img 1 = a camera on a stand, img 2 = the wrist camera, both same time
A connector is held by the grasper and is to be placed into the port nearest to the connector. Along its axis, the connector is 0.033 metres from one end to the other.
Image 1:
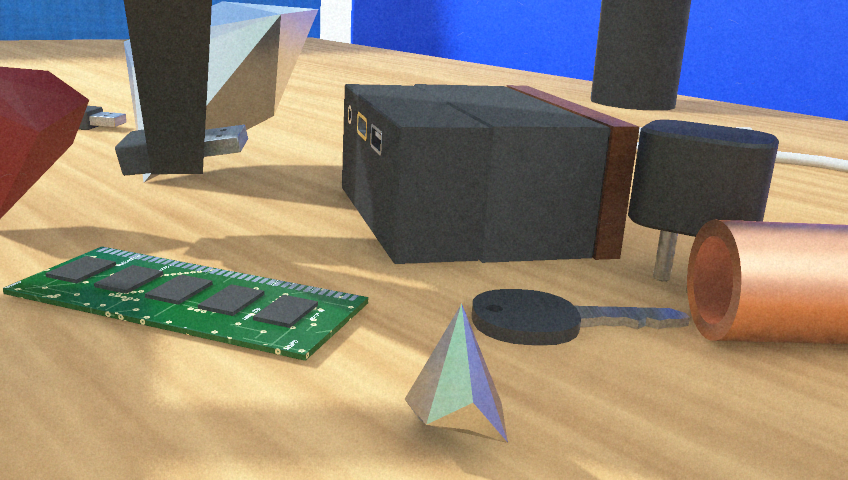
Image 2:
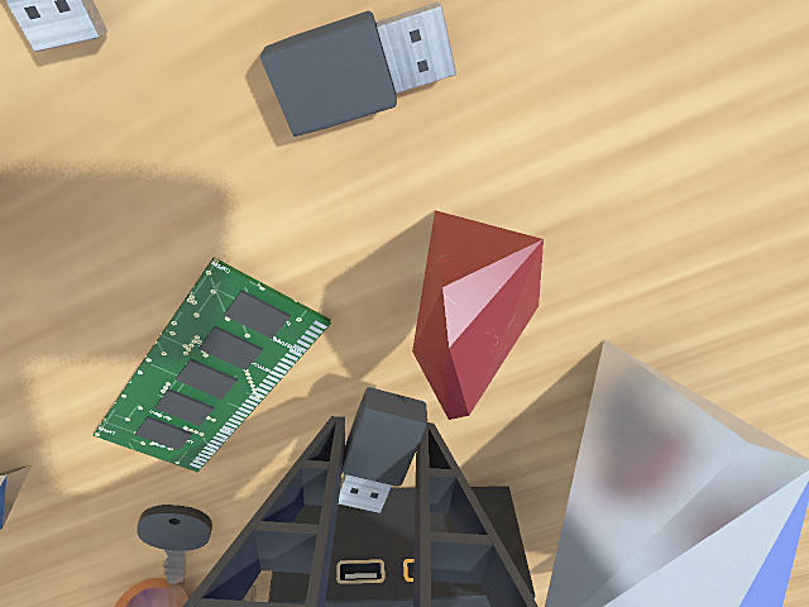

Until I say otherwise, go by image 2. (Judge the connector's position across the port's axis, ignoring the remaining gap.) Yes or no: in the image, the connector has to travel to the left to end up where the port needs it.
No
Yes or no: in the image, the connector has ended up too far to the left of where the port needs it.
Yes
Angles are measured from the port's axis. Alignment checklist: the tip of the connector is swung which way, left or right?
left
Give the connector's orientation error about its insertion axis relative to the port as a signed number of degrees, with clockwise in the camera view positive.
5°
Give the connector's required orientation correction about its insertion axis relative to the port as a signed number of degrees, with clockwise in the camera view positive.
-5°
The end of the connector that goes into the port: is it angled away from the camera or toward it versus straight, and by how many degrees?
Toward the camera, 12°
